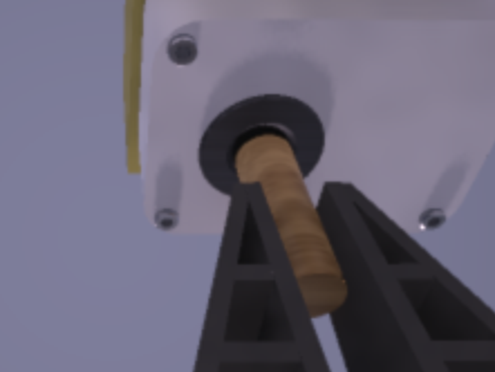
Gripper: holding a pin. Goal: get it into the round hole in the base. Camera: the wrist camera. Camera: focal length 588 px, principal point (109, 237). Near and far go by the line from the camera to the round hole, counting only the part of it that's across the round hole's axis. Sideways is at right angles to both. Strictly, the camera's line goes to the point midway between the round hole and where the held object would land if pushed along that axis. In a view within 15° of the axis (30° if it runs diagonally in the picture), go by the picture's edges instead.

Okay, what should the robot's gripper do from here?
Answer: Move the pin 1 mm away from the viewer. Then slide it straight in.
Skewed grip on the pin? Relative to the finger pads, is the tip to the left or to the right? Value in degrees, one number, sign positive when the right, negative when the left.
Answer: 0
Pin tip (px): (263, 158)
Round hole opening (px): (261, 152)
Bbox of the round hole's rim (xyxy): [232, 128, 290, 175]
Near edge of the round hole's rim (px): (253, 130)
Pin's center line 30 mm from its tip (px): (299, 263)
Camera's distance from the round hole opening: 13.0 cm
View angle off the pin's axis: 39°
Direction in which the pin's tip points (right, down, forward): [-0.02, -0.69, 0.72]
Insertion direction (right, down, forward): [-0.01, -0.69, 0.73]
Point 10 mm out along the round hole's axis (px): (271, 182)
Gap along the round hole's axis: 3 mm
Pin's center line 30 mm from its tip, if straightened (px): (298, 262)
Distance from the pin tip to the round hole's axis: 1 mm
